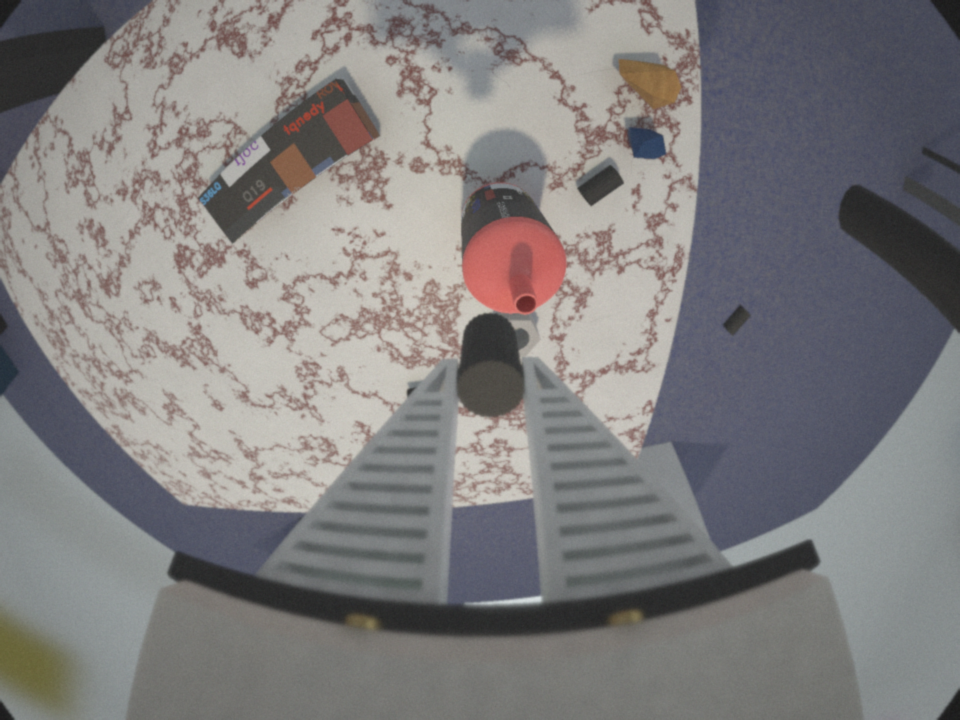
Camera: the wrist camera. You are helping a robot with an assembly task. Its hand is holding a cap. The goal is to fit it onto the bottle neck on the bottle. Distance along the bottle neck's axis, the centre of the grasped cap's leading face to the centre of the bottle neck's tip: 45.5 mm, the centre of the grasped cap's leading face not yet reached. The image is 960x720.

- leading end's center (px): (489, 337)
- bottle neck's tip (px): (526, 304)
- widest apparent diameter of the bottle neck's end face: 25 px
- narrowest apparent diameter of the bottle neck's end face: 21 px
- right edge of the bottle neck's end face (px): (538, 301)
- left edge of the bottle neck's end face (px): (513, 306)
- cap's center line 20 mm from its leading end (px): (490, 368)
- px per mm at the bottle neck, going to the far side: 1.8
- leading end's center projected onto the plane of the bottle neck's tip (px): (481, 272)

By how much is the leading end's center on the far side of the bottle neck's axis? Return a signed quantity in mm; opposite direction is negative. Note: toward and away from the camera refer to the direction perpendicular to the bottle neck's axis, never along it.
-20

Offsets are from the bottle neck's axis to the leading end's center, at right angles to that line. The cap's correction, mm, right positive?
16 mm

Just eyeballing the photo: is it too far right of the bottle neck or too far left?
It's too far left.

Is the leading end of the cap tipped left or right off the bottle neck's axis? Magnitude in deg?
1° right

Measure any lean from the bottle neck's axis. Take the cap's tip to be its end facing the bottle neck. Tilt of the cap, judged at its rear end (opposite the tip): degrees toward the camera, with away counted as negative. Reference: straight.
12°

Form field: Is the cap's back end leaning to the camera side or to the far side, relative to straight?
The back end leans 12° to the camera side.
